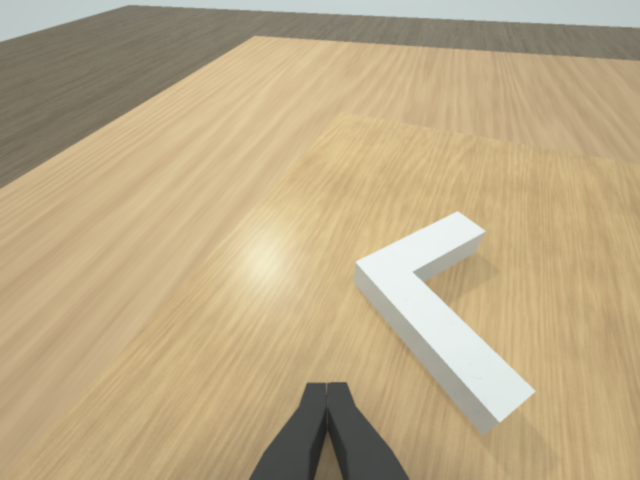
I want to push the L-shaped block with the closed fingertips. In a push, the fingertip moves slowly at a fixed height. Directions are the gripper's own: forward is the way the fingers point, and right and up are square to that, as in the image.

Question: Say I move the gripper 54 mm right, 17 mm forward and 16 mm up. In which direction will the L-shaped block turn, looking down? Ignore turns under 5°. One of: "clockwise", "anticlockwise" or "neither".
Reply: anticlockwise
